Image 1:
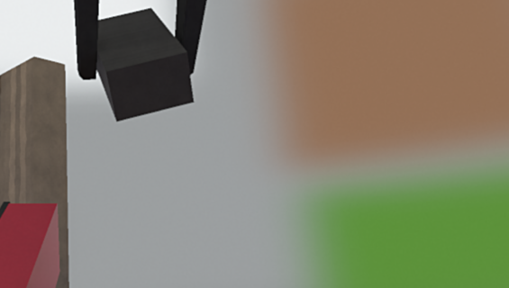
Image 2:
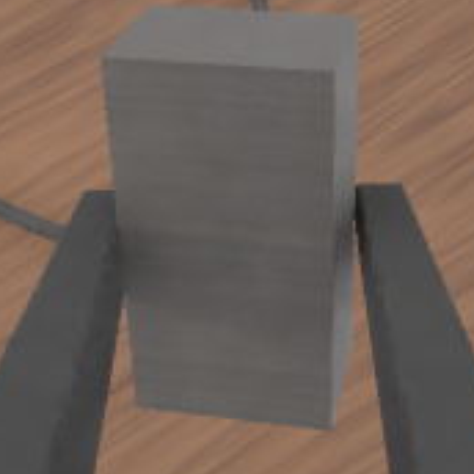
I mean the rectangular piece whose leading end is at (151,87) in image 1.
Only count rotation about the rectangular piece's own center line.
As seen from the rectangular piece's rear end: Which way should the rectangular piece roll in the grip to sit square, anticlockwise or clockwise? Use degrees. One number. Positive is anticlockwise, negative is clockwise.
+13
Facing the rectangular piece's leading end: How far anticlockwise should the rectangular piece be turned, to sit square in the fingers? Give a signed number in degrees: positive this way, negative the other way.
-13
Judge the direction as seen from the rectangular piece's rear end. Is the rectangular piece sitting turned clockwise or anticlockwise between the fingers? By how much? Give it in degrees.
13 degrees clockwise
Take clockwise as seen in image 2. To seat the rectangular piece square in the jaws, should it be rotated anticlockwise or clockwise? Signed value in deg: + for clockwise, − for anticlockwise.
-13
